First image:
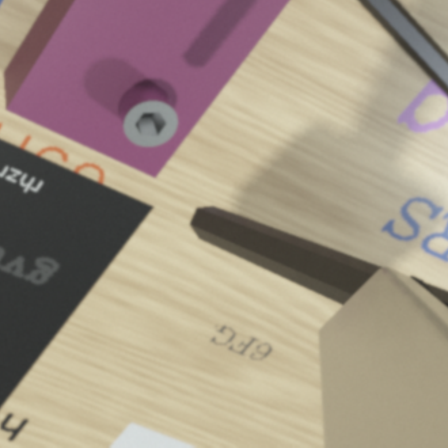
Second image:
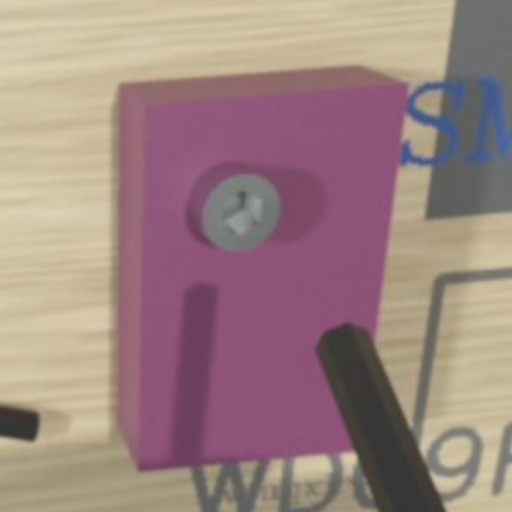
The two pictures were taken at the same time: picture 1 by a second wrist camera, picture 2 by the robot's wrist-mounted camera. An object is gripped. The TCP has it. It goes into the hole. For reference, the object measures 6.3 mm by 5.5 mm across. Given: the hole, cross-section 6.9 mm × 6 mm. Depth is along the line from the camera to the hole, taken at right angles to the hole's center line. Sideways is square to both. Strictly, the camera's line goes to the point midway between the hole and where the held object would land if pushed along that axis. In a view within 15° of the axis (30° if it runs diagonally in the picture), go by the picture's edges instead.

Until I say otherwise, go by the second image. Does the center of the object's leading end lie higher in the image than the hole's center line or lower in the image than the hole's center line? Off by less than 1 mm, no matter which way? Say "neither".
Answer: lower
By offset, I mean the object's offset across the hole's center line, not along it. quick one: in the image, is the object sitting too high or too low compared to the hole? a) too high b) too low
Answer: b
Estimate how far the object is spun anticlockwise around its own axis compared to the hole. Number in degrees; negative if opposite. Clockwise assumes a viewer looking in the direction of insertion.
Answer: -1
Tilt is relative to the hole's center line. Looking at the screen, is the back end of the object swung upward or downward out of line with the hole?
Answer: downward
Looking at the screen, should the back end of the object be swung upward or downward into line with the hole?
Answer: upward
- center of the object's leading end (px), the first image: (205, 221)
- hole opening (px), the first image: (150, 124)
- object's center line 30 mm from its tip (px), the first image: (308, 264)
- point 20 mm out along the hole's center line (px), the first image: (170, 178)
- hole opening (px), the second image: (241, 213)
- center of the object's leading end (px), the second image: (339, 336)
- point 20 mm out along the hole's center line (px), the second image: (289, 256)
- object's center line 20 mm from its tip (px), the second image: (400, 483)
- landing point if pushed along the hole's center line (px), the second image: (239, 239)
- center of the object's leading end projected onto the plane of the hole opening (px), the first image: (161, 110)
